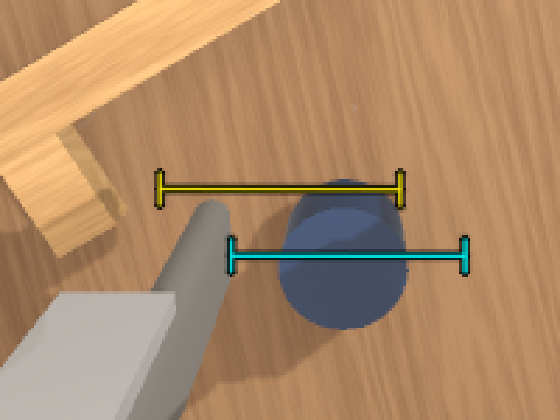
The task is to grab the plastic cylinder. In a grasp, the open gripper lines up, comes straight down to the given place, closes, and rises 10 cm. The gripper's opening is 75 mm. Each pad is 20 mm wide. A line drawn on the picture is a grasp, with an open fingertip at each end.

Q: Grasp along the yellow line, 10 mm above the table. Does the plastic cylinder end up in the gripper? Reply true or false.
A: false
